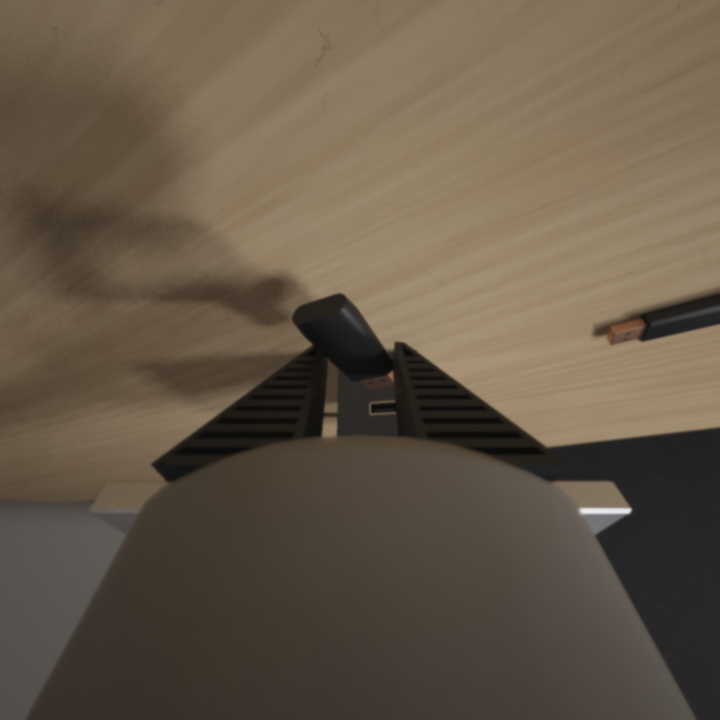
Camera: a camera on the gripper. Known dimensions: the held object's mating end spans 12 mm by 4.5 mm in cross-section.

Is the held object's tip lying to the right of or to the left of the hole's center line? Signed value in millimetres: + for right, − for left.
1.2

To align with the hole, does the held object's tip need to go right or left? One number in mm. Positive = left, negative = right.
1.2

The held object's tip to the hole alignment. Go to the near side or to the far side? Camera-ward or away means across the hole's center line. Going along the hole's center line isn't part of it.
Near side

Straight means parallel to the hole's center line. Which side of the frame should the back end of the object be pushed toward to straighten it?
Right

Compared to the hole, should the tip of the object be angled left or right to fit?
Left.

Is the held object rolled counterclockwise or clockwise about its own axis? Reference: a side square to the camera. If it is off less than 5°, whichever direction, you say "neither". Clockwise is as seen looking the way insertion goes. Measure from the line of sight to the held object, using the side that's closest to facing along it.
Clockwise

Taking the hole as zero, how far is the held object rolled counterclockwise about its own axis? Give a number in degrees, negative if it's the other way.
-0.9

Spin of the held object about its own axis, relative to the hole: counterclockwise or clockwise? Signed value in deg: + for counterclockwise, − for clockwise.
-0.9
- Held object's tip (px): x=381, y=382
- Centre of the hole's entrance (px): x=383, y=407
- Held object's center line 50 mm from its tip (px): x=318, y=309
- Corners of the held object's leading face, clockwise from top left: x=368, y=380, x=395, y=374, x=396, y=384, x=368, y=390
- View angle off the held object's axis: 31.7°
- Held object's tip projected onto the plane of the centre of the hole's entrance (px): x=385, y=405
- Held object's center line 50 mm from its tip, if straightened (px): x=367, y=297
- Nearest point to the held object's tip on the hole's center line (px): x=379, y=384
